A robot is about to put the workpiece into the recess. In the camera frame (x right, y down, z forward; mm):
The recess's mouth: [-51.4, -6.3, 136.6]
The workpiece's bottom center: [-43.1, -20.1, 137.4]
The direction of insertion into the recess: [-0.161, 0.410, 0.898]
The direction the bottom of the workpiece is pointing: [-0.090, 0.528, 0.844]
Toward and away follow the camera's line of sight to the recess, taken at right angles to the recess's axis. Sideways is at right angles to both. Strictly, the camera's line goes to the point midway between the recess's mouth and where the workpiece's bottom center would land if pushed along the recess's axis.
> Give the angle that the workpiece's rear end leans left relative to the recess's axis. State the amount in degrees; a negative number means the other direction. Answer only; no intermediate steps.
1
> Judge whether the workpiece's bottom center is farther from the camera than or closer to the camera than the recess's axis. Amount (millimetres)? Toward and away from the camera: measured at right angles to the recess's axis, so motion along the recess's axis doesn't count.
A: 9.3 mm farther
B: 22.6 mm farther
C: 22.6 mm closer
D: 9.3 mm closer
A
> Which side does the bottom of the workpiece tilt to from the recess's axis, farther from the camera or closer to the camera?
Closer
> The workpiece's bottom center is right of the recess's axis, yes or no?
Yes
